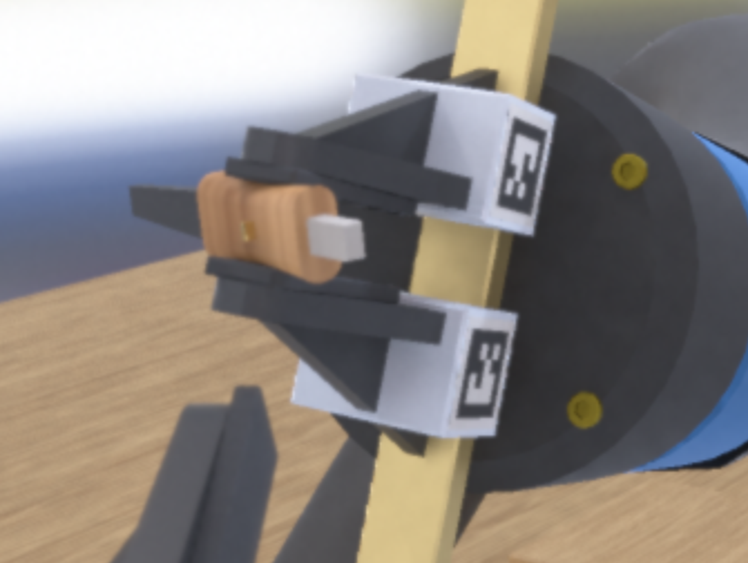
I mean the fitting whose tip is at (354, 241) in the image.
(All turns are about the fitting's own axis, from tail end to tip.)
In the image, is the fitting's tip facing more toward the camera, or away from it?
toward
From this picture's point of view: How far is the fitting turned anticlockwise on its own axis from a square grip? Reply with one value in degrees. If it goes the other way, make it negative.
21
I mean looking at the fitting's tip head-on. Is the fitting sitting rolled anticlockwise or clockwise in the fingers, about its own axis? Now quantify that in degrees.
anticlockwise, 21°
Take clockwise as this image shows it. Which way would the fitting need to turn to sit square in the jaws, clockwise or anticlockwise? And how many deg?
clockwise, 21°
